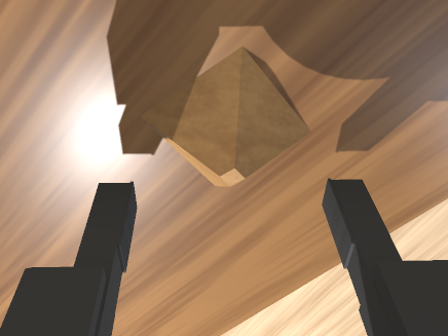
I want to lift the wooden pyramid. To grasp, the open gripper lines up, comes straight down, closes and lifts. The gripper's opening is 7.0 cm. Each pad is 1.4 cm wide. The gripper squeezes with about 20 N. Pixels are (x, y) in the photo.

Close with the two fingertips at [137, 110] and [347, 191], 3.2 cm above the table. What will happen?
The fingers miss it, and close on air.
